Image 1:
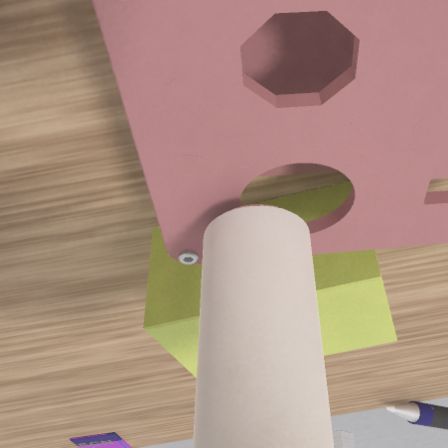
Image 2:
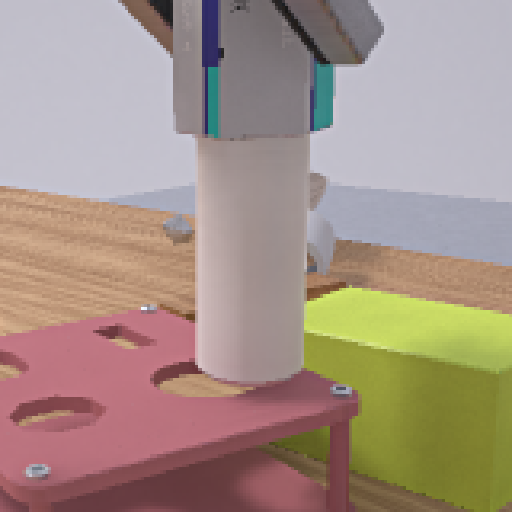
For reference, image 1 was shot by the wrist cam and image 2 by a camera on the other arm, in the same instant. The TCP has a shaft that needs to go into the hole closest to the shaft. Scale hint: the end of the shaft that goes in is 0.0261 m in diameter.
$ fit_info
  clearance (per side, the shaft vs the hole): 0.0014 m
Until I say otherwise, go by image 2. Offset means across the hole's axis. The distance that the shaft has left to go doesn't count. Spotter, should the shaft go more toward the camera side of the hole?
No
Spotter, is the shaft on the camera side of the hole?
Yes
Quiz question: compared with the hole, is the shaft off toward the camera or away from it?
Toward it
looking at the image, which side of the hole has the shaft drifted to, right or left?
right
